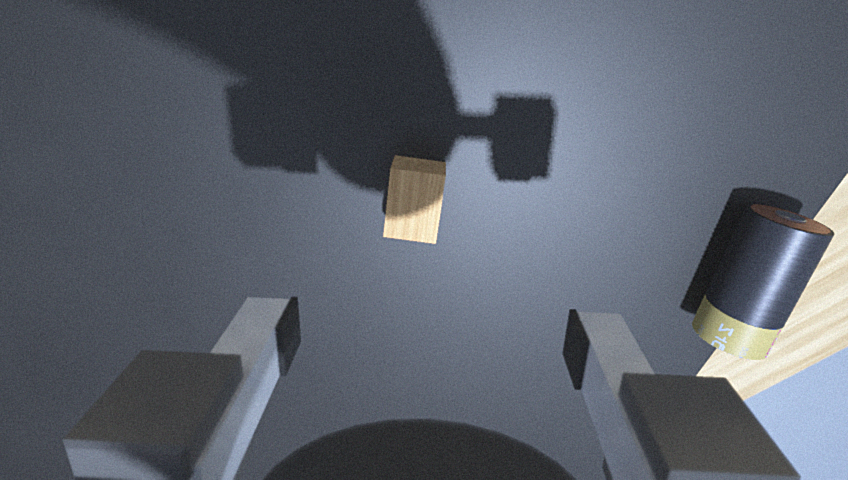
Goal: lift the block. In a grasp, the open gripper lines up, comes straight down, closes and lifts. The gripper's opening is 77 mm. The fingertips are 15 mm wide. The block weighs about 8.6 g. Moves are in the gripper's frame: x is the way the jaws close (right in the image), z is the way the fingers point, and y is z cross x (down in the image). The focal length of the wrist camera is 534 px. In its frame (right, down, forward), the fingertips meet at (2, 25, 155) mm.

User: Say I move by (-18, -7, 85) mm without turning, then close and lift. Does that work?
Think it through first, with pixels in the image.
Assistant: Open fingertips: (305, 198) and (483, 205)
Their height above the table: 13 mm
Way in: clear.
The fingers overlap it by 7 mm from their tips.
Width at the pads: 22 mm
Once gripped, the pads press on it head-on.
Weight: about 8.6 g
Center of mass: (415, 198), 1 mm horizontally from the middle of where it's gripped
The pads can hold that.
Answer: Yes.

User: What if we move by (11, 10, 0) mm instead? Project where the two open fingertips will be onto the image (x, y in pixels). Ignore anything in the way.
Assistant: (339, 348) and (599, 360)

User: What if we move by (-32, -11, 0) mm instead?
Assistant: (185, 281) and (456, 293)

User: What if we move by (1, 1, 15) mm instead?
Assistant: (315, 298) and (559, 309)

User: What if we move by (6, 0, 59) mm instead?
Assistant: (353, 239) and (551, 247)

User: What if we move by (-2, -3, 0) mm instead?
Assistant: (293, 310) and (560, 322)

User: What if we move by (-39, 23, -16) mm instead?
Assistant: (151, 411) and (424, 425)

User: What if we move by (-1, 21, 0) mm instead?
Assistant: (301, 377) and (554, 389)

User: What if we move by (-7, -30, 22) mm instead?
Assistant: (290, 195) and (542, 206)
